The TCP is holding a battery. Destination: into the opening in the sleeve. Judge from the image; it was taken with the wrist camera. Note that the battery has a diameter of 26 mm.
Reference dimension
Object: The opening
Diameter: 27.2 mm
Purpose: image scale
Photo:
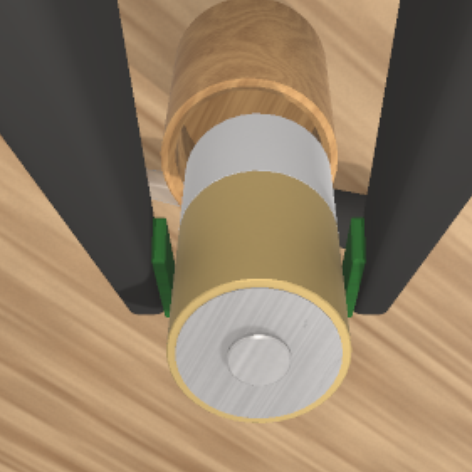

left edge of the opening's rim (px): (175, 161)
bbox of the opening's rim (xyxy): [175, 93, 322, 224]
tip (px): (258, 179)
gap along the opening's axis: 6.6 mm
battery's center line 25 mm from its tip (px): (258, 257)
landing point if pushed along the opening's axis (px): (258, 161)
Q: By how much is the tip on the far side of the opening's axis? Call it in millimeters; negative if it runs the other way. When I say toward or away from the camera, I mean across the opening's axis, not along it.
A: -0.1
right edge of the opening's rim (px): (323, 162)
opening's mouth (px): (249, 161)
